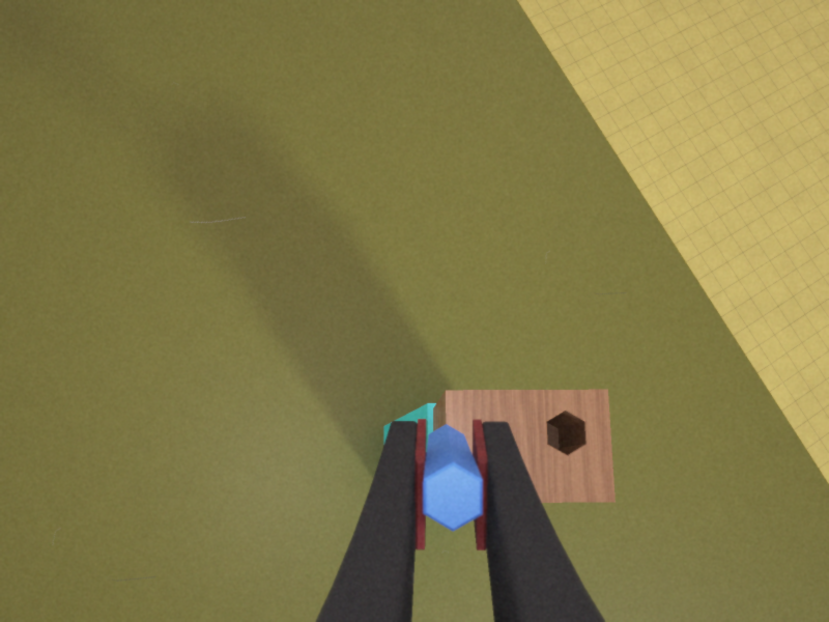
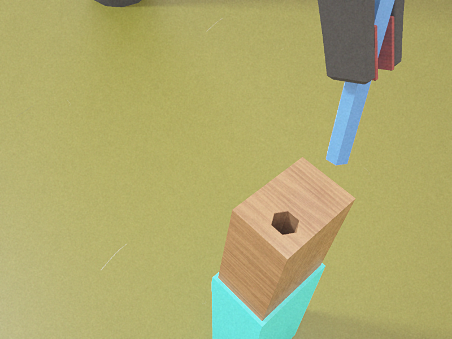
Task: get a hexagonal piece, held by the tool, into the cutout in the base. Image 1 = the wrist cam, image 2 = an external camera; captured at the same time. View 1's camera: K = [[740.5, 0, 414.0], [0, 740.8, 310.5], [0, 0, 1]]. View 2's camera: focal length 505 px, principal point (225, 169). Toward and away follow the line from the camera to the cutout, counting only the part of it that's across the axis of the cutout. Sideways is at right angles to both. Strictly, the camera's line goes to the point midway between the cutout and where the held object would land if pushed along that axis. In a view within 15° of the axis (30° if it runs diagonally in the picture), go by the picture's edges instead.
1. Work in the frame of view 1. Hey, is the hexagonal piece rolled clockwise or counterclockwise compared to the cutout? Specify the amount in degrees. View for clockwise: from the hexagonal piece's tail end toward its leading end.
Clockwise, 1 deg
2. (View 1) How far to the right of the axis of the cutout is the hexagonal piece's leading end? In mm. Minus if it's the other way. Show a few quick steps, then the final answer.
Leading end at (446, 444), cutout at (566, 432)
Gap along the axis ≈ 11.9 mm
Pushed straight in, it lands at (443, 446)
Its miss has a component of 123.9 px left
Scale that way ≈ 3.67 px/mm
Offset = 123.9 / 3.67 = 33.8 mm
Answer: -33.8
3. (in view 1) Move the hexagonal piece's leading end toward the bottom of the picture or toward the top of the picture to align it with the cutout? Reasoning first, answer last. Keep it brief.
Leading end at (446, 444), cutout at (566, 432)
Gap along the axis ≈ 11.9 mm
Pushed straight in, it lands at (443, 446)
Its miss has a component of 13.9 px toward the bottom of the picture
Scale that way ≈ 3.74 px/mm
Offset = 13.9 / 3.74 = 3.7 mm
Answer: Up
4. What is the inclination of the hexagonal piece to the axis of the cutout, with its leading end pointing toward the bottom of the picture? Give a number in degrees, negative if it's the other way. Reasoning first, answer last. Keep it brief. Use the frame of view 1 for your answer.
Leading end at (446, 444)
50 mm back along its center line: (449, 472)
If it were straight, that would be at (466, 433)
The difference has a component of 38.7 px toward the bottom of the picture
At about 5.42 px/mm, that's 38.7 / 5.42 = 7.1 mm
Its tail end leans asin(7.1 / 50) = 8° that way, so its leading end points toward the top of the picture
Answer: -8
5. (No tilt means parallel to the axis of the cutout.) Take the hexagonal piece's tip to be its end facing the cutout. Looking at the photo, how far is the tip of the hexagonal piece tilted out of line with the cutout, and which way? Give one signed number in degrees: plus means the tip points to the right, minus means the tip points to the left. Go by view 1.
4°
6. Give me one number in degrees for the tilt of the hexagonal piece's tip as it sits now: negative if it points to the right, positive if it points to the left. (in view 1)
-4°
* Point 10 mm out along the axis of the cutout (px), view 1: (575, 430)
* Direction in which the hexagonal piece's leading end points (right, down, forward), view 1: [0.03, 0.07, 1.00]
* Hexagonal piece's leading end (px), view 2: (337, 158)
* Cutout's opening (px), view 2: (285, 222)
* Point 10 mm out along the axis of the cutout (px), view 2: (290, 208)
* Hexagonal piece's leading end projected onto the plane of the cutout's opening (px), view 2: (329, 176)
